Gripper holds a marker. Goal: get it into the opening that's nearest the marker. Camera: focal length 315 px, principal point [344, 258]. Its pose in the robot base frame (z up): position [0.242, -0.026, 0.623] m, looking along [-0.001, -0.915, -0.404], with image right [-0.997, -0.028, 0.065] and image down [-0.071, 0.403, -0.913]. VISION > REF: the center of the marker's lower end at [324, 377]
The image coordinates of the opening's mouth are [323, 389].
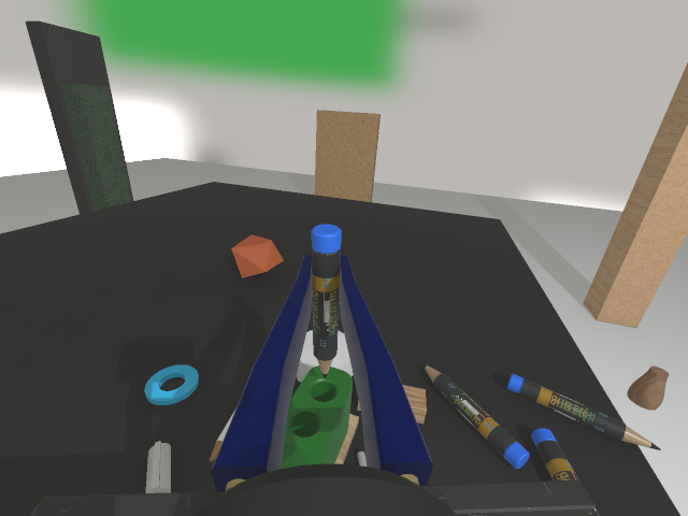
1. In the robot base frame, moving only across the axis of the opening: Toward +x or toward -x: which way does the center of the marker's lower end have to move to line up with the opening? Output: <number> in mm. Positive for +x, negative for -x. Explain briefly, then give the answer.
Move to the right ≈ -0.6 mm, along [-1.00, -0.05, 0.00]
Move further from the camera ≈ 0.1 mm, along [0.05, -1.00, 0.00]
x: -0.6 × -1.0 + 0.1 × 0.05 = 0.6 mm
Answer: 0.6

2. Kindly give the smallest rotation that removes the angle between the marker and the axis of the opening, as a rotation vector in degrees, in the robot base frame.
[5, -2, 0]

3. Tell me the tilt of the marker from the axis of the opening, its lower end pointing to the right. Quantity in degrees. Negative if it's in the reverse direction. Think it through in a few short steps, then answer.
Lower end at [324, 377]
50 mm back along its center line: [325, 314]
If it were straight, that would be at [328, 310]
The difference has a component of 2.7 px to the left
At about 1.79 px/mm, that's 2.7 / 1.79 = 1.5 mm
Its tail end leans asin(1.5 / 50) = 2° that way, so its lower end points to the right
Answer: 2

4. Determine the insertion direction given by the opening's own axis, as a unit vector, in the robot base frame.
[0.00, 0.00, -1.00]

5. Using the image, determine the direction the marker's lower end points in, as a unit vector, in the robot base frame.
[-0.03, -0.09, -1.00]

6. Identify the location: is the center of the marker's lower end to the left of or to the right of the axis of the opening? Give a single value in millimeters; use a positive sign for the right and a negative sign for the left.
0.6

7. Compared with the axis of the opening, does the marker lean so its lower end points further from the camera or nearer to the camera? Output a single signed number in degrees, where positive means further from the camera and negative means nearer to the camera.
5

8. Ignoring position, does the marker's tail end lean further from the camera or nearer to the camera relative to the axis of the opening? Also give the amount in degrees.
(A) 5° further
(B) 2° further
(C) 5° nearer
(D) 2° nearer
C

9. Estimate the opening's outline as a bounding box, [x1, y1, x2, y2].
[310, 379, 336, 400]

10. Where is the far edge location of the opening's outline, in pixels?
[323, 379]

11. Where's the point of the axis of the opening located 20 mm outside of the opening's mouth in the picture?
[324, 365]

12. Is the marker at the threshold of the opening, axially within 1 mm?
No

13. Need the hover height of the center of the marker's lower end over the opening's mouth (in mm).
10.6 mm

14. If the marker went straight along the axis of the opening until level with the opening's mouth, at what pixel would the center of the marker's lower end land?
[324, 389]
